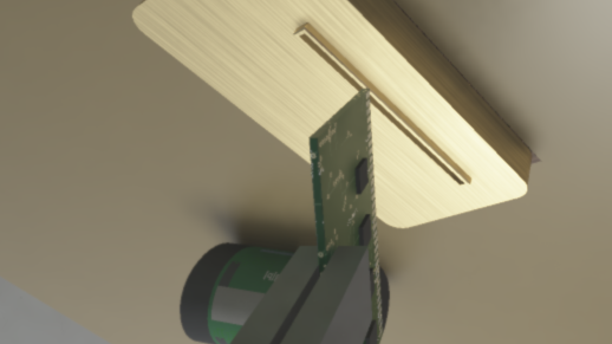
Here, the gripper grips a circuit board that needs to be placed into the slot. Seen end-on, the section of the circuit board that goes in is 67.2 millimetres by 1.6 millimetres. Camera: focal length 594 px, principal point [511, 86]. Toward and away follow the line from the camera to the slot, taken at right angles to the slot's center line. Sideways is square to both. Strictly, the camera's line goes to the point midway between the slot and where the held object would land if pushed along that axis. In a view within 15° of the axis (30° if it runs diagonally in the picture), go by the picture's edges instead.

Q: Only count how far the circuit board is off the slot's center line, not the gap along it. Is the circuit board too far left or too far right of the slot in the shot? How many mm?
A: Right, 5.1 mm
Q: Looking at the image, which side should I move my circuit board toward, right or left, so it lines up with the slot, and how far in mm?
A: Left, 5.1 mm
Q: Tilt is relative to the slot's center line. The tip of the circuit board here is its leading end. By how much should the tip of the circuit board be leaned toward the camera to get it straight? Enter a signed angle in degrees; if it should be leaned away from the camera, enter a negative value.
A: 32.8°
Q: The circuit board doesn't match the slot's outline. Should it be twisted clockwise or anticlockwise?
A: anticlockwise
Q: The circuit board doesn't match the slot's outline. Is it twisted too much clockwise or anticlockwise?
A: clockwise
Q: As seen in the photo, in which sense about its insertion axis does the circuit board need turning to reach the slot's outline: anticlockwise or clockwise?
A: anticlockwise
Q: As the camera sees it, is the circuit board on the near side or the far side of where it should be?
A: the far side
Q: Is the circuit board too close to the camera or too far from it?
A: Too far
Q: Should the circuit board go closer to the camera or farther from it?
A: Closer
